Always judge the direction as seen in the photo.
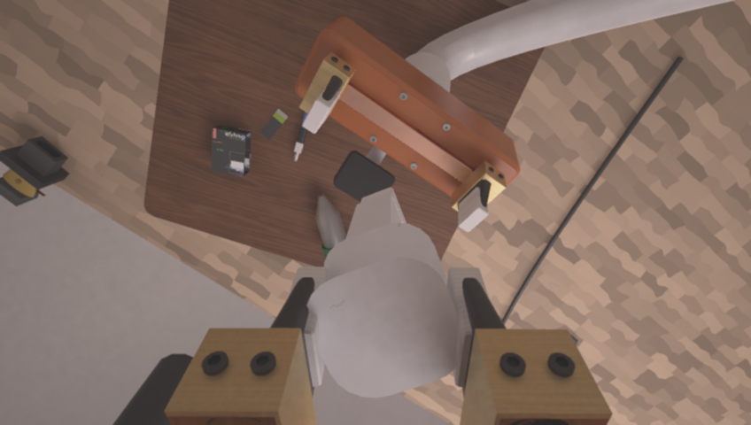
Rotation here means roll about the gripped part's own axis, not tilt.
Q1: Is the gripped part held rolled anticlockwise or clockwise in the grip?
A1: anticlockwise
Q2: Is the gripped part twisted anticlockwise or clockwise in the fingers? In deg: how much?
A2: 21° anticlockwise
